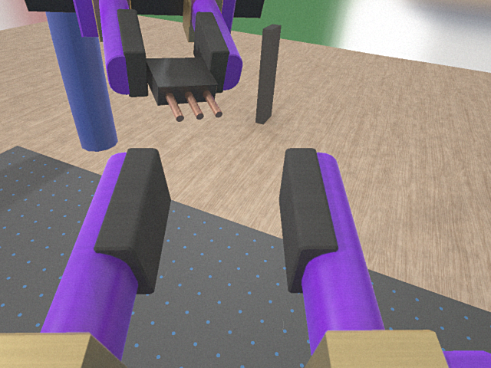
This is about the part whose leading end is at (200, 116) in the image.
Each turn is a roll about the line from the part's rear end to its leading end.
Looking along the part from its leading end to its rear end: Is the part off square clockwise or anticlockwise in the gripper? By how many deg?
3.7° clockwise
